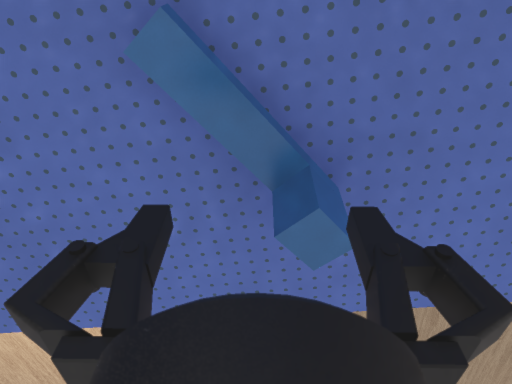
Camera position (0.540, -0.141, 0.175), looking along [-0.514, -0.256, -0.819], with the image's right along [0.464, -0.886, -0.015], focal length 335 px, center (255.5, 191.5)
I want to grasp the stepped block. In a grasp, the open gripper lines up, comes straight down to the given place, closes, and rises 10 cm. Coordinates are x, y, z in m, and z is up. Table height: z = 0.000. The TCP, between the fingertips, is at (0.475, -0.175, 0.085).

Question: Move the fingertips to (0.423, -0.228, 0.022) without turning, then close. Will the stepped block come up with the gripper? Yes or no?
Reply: No
